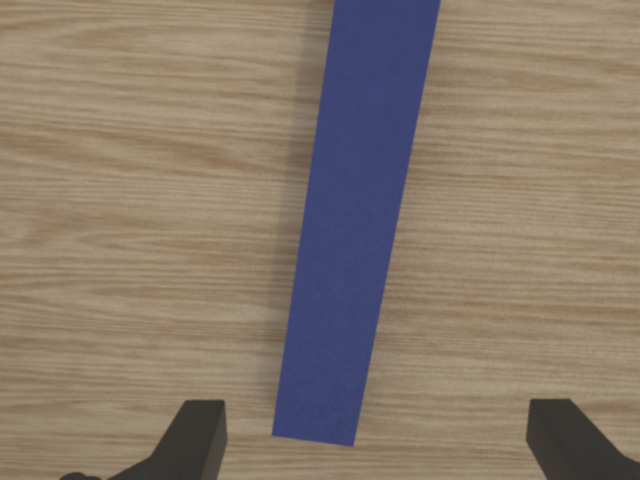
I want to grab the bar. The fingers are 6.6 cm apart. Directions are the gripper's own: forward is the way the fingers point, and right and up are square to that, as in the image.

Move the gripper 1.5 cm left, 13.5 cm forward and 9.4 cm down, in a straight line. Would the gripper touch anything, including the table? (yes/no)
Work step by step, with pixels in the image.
Path of the gripper's tip: (376, 421) to (320, 425)
Height above the table: 17.1 cm to 3.6 cm
Nothing is in the way.
Answer: no

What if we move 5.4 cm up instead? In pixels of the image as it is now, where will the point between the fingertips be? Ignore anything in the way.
(380, 176)

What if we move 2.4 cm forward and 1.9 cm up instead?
(369, 297)

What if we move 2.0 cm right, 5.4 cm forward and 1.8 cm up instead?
(427, 265)

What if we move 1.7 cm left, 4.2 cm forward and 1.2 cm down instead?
(306, 373)

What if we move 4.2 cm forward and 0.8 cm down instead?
(363, 360)

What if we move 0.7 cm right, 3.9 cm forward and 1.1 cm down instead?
(387, 375)
